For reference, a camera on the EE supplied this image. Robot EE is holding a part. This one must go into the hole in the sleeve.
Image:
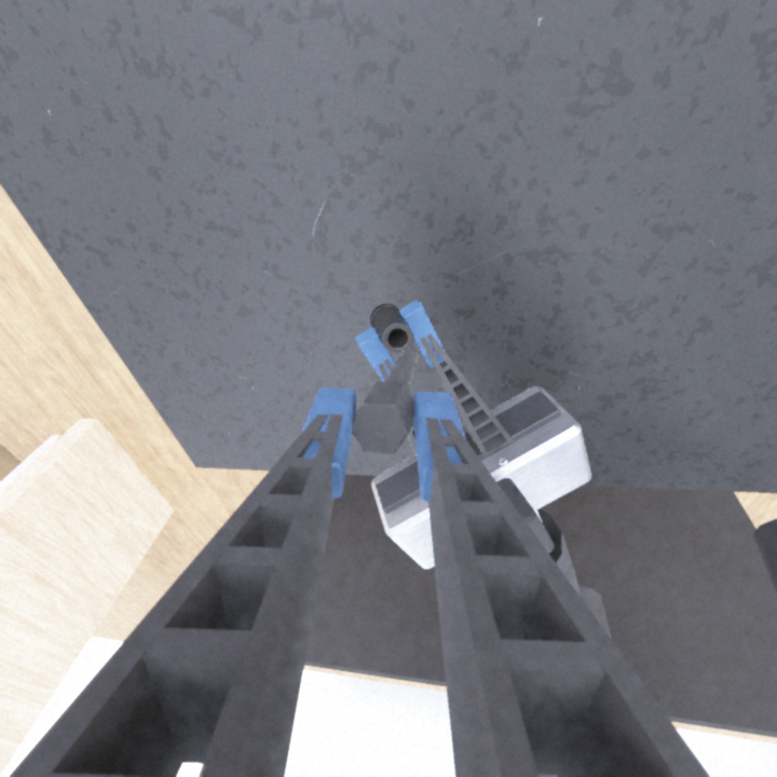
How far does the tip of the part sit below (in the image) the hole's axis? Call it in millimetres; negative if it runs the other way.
5
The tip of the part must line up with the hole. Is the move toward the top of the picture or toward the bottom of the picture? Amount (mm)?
Up, 5 mm
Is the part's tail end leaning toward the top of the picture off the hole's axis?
Yes
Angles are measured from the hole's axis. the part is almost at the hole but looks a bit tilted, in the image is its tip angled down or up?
its tip is angled down.
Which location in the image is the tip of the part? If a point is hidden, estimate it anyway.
(409, 355)
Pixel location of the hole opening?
(398, 338)
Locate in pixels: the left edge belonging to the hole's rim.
(388, 339)
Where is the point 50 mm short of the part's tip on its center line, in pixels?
(393, 394)
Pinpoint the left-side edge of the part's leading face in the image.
(400, 355)
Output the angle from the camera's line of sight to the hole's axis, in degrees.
19°
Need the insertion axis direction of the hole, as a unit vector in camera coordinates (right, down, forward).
[-0.15, -0.40, 0.91]
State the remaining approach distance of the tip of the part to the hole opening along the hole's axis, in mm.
9 mm
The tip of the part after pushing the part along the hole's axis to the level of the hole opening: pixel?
(405, 349)
